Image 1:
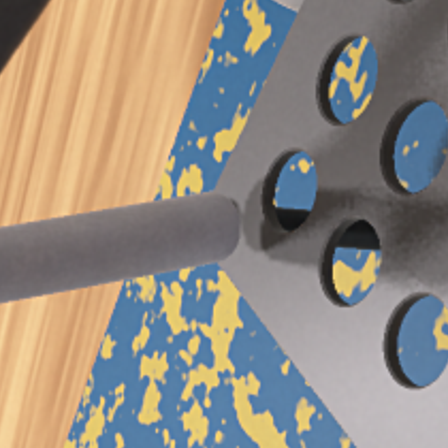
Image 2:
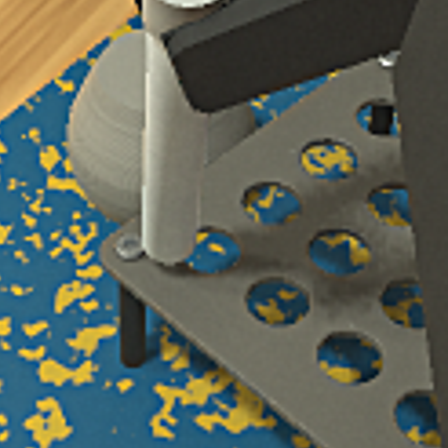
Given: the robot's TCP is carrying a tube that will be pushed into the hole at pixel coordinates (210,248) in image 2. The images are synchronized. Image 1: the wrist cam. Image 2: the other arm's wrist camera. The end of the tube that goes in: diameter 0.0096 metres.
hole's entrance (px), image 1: (288, 191)
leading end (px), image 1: (219, 226)
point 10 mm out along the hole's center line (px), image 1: (223, 185)
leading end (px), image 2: (168, 241)
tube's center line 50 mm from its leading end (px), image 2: (180, 74)
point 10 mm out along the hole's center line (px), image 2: (212, 210)
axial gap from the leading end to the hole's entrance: 5.5 mm
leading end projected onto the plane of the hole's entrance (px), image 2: (168, 262)
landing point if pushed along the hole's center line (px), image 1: (253, 228)

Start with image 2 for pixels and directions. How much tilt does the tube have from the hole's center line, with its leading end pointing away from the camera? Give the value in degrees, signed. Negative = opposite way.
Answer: 13

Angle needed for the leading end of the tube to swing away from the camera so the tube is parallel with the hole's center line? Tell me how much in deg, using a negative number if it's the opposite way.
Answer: -13

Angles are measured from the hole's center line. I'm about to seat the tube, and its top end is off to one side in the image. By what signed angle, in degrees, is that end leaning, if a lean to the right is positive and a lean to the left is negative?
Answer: 2°

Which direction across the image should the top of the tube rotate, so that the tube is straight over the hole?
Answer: Left

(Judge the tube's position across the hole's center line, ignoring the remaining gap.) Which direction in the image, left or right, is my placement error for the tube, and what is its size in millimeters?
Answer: Left, 7.3 mm

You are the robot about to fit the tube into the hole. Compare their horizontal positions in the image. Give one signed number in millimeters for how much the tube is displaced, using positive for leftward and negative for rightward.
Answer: +7.3 mm

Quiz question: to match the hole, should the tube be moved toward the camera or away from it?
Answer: Away from it

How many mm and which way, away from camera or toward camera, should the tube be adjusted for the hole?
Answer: 3.6 mm away from the camera.

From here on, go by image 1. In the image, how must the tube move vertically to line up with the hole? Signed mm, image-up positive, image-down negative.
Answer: +5.2 mm

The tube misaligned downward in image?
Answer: Yes
